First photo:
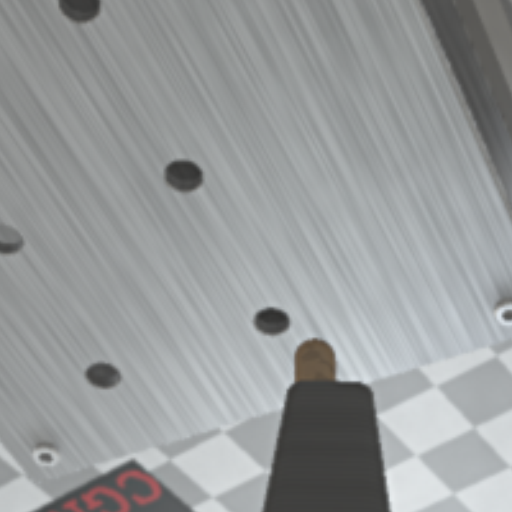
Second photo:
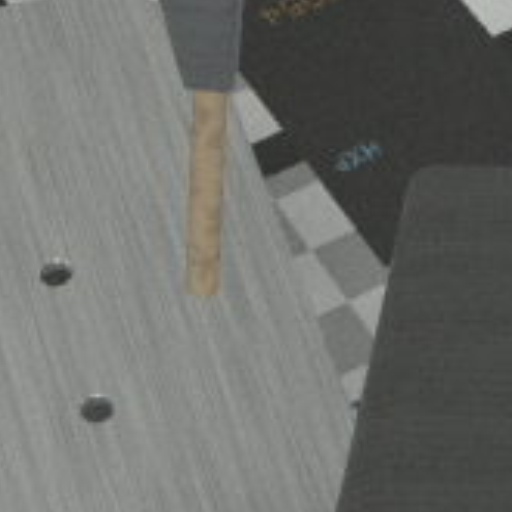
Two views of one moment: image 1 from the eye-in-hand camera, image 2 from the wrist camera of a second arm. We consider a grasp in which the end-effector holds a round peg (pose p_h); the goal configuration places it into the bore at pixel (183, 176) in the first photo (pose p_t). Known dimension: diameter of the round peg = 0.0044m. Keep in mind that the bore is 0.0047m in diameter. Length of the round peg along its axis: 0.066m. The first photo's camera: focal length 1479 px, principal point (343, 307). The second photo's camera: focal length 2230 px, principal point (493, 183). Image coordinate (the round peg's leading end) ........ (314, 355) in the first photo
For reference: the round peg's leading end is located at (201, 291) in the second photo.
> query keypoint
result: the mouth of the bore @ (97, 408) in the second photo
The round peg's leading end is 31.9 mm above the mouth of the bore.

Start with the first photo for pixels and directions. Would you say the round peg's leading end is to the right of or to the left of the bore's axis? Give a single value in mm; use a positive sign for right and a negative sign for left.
16.8
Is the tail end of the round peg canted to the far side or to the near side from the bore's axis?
Near side
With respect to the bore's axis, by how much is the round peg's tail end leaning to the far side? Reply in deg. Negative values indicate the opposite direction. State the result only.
-20.2
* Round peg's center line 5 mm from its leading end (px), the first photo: (315, 373)
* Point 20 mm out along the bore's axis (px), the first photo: (166, 280)
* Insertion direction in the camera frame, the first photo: [0.01, -0.65, 0.76]
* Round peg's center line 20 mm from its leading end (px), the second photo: (207, 164)
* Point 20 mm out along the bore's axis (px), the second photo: (84, 330)
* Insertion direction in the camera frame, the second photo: [-0.05, 0.62, 0.78]
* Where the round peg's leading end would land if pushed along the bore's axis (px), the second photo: (212, 418)
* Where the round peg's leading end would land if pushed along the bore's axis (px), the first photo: (321, 179)
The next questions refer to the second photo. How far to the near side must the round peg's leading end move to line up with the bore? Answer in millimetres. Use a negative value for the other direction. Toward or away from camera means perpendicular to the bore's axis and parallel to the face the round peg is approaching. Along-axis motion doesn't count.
-4.6
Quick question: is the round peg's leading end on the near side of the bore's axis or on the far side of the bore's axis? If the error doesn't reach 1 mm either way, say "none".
Near side
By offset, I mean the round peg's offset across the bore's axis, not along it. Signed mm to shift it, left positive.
16.3 mm
